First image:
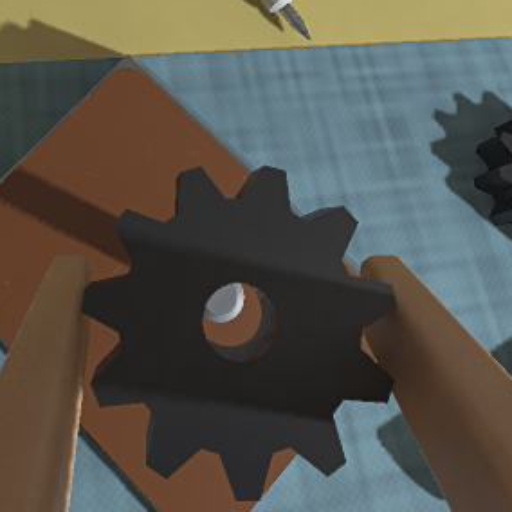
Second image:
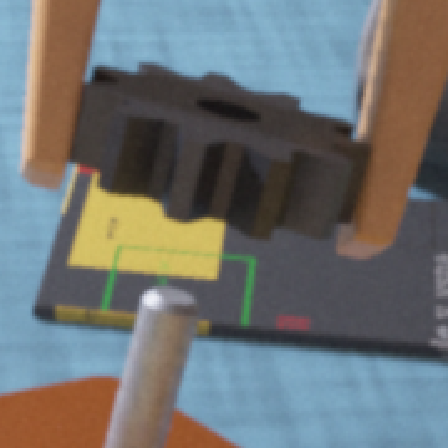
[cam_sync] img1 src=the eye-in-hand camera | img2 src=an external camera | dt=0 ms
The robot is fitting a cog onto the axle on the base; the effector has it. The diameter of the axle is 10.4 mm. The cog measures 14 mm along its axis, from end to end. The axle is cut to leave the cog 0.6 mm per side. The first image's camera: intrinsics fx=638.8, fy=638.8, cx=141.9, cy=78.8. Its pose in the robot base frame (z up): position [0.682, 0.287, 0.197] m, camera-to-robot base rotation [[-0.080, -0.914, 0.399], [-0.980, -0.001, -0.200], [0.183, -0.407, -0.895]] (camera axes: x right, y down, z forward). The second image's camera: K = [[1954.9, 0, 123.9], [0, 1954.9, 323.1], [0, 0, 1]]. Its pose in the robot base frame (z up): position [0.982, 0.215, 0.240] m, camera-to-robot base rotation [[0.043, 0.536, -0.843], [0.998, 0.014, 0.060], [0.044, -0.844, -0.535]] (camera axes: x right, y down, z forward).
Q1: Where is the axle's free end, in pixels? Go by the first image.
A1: (220, 297)
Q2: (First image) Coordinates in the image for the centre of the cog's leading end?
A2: (228, 311)
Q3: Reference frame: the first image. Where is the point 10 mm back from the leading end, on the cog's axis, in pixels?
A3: (236, 318)
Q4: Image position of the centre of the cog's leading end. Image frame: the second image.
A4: (208, 185)
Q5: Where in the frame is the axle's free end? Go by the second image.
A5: (174, 295)
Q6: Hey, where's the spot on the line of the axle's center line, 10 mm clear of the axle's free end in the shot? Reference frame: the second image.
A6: (188, 242)
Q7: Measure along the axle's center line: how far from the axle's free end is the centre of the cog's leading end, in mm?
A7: 21 mm
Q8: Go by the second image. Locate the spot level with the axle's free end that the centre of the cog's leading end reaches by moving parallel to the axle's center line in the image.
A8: (179, 296)
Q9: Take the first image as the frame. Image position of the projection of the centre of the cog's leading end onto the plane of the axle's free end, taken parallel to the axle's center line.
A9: (215, 299)
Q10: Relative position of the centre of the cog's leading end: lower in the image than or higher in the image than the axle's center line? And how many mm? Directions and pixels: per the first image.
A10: 0 mm
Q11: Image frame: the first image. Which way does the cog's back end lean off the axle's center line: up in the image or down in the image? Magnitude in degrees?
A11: 0°
